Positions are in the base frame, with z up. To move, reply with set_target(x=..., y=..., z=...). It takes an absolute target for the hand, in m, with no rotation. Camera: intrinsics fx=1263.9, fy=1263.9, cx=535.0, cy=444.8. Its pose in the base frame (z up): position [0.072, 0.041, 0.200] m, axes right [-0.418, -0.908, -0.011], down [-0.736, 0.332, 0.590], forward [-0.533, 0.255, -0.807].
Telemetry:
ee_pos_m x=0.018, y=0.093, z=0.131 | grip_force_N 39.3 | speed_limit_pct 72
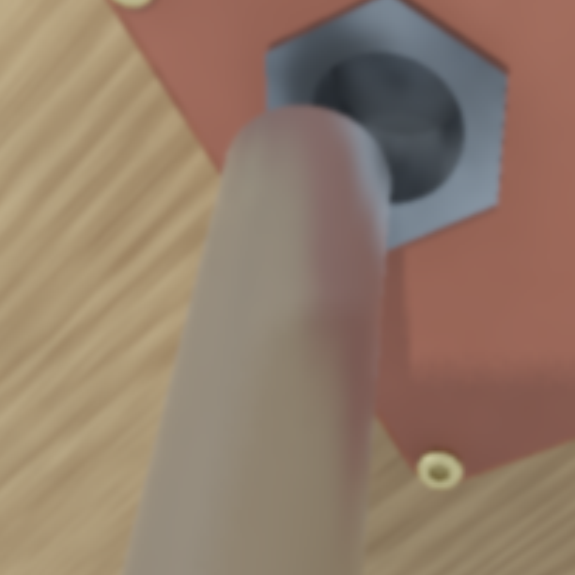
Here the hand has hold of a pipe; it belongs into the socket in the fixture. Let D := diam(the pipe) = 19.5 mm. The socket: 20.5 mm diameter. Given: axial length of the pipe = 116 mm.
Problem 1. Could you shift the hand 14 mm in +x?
set_target(x=0.032, y=0.093, z=0.131)
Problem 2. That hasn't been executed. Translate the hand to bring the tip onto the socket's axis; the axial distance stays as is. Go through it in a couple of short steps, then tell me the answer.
Now at x=0.018, y=0.093, z=0.131
Move by x=-0.003, y=-0.007, z=0.000
x: 0.018 - 0.003 = 0.015
y: 0.093 - 0.007 = 0.086
z: 0.131 + 0.000 = 0.131
Answer: set_target(x=0.015, y=0.086, z=0.131)
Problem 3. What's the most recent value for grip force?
39.3 N
